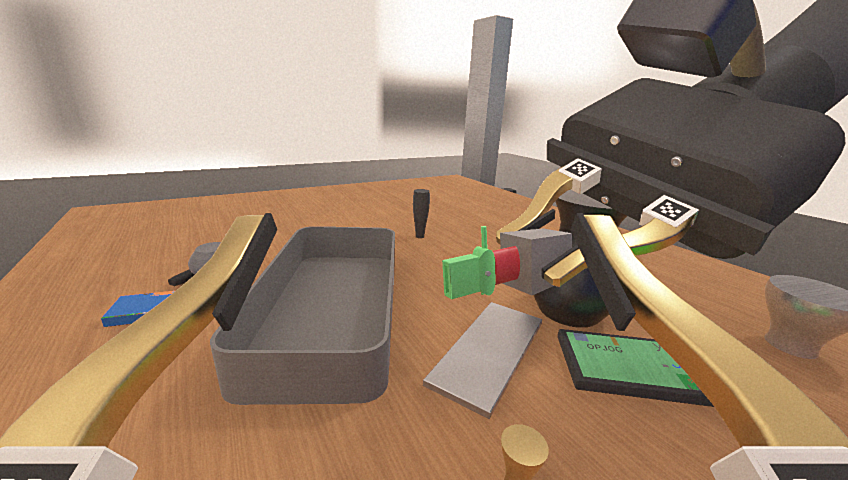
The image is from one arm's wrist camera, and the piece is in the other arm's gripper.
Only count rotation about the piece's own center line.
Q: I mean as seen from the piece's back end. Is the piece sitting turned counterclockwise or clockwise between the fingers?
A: clockwise

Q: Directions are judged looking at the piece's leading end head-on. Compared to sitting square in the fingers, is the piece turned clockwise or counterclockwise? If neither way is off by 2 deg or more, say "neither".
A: counterclockwise

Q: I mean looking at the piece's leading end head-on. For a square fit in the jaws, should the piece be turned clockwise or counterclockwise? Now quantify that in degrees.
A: 22 deg clockwise

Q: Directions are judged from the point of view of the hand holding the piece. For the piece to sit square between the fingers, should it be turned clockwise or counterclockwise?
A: counterclockwise

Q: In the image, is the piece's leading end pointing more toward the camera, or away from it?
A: toward
